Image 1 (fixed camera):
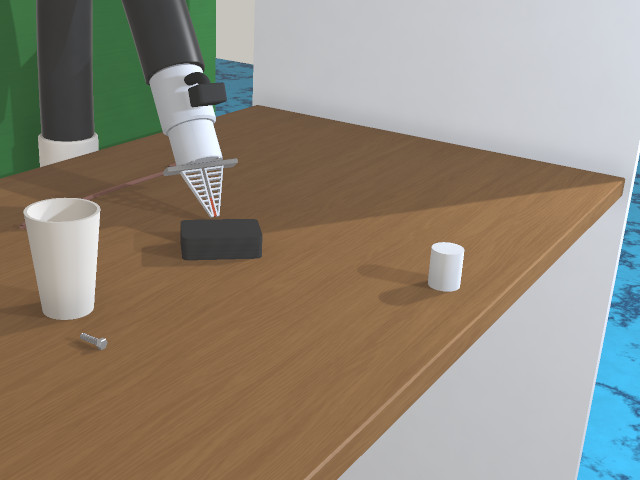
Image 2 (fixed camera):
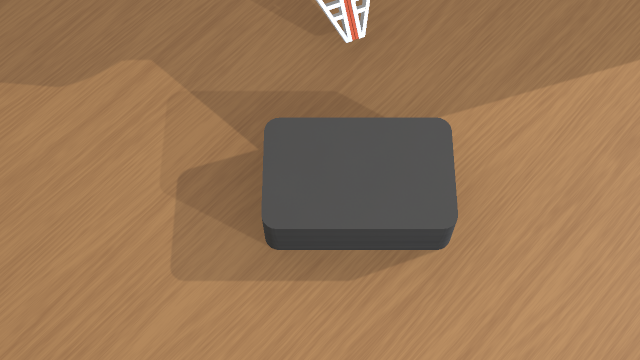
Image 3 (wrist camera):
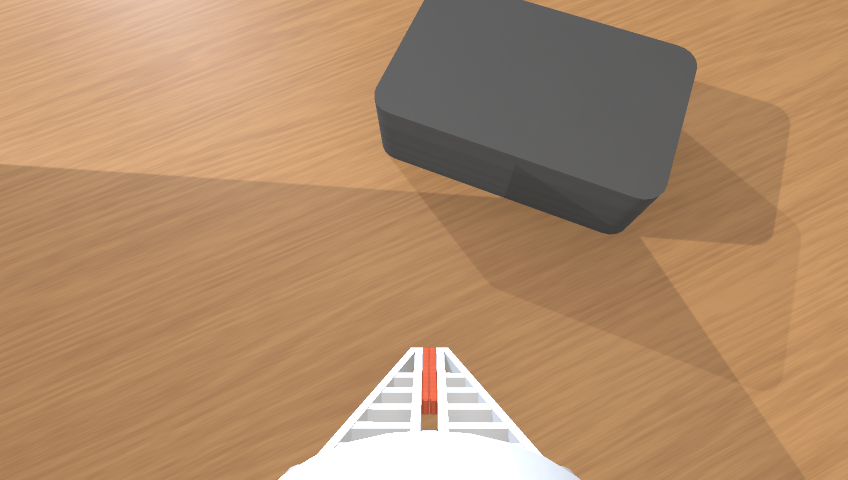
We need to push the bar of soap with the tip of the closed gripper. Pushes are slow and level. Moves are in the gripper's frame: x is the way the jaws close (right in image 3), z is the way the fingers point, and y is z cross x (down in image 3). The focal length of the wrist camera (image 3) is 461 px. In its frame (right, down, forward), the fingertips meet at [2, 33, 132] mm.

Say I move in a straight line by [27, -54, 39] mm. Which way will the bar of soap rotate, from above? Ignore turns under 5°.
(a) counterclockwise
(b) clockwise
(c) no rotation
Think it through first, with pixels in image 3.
The push goes from [429, 354] to [509, 153].
In image 3, it goes mostly up.
The center of mass is at [528, 104]. Projected to the push's height, it's at [525, 115].
The push's line passes through the center of mass.
Pushing up, through the center of mass, slides it with almost no turn.
Answer: c

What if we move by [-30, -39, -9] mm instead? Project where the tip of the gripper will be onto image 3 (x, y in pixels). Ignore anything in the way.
[308, 231]

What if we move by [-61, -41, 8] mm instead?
[212, 207]

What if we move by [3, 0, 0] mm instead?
[440, 354]

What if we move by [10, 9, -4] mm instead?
[463, 388]
